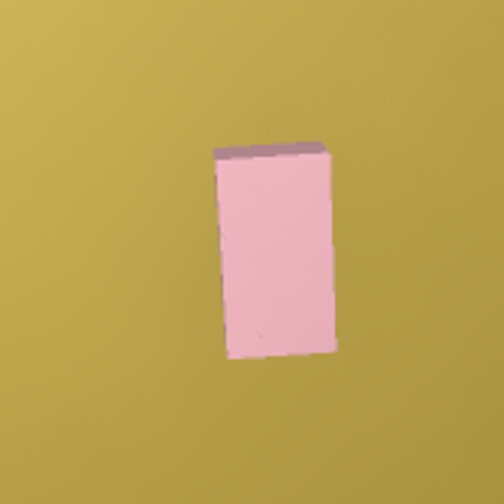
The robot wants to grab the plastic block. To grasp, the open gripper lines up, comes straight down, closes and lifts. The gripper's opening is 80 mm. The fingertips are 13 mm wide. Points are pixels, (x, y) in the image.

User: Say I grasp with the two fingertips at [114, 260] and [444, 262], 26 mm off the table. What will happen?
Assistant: The fingers miss it, and close on air.
